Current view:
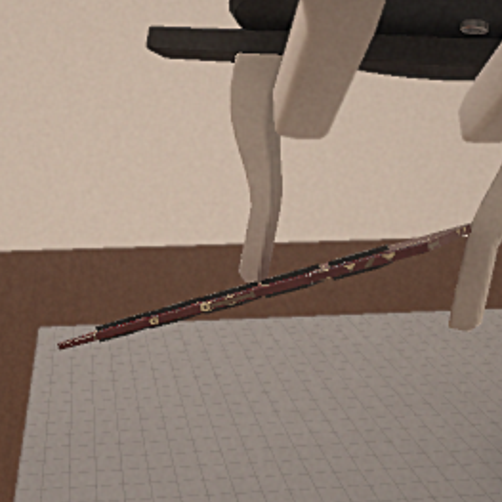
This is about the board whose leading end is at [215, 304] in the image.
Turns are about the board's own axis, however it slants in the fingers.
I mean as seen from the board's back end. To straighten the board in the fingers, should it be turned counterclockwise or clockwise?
counterclockwise
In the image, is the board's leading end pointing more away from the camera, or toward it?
toward
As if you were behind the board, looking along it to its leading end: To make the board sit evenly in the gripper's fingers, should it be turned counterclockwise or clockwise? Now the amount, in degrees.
counterclockwise, 26 degrees
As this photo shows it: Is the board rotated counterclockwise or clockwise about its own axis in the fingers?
counterclockwise
